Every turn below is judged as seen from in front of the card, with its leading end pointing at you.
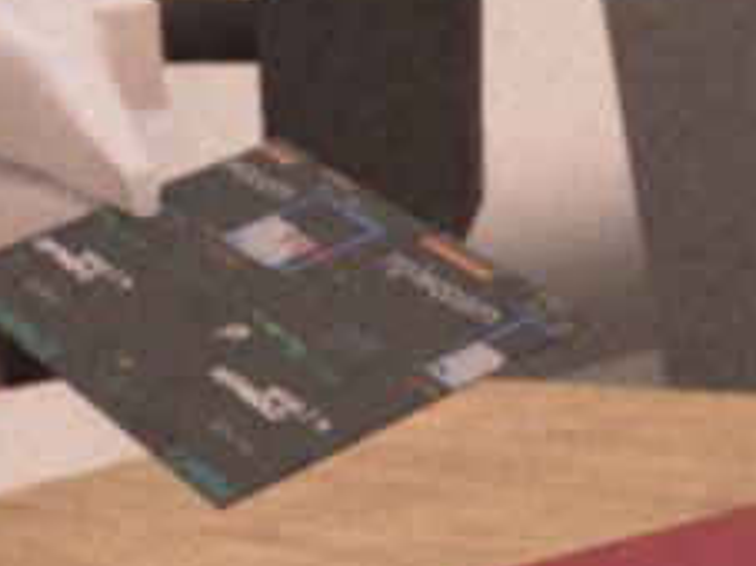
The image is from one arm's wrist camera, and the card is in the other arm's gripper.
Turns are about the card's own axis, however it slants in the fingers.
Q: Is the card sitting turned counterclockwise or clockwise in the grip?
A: counterclockwise
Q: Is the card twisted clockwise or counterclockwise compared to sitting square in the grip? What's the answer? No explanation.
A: counterclockwise
